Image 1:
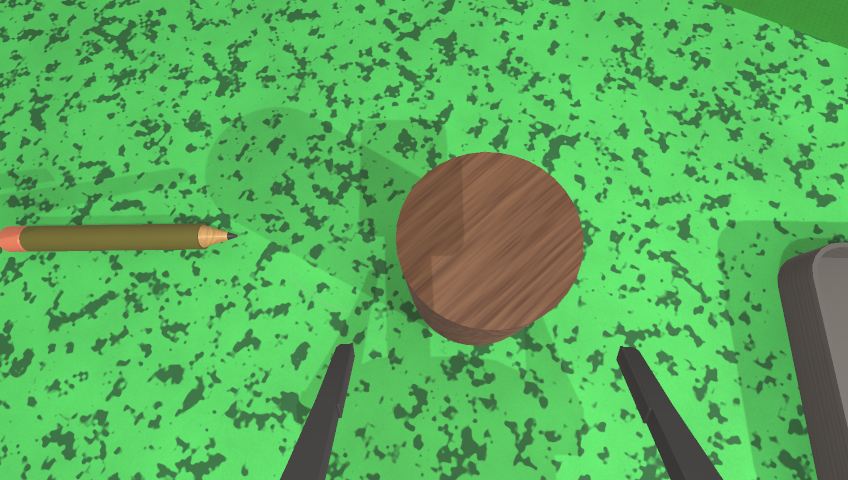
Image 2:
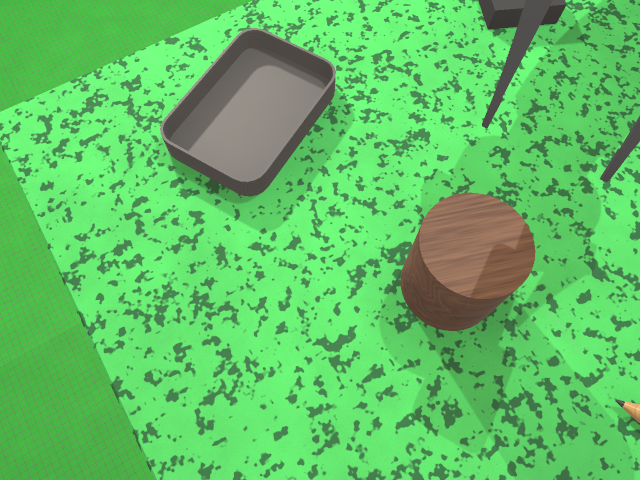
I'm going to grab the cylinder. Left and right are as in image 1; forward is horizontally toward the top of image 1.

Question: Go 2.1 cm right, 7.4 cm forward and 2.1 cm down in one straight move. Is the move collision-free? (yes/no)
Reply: yes
